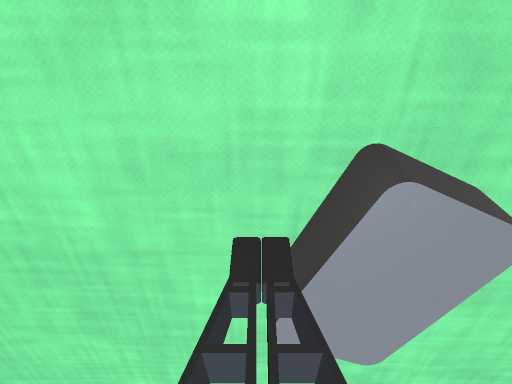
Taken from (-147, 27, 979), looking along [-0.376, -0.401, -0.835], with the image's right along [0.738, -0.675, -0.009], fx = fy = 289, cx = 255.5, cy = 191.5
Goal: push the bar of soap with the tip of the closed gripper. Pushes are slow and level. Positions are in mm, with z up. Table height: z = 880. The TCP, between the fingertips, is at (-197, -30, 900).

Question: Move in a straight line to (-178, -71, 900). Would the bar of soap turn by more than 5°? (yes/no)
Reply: no

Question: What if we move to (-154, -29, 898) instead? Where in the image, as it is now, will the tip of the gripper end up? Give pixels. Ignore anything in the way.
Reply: (357, 174)

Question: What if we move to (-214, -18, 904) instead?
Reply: (206, 258)

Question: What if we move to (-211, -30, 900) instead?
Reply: (235, 264)

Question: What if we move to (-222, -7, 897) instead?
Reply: (172, 242)
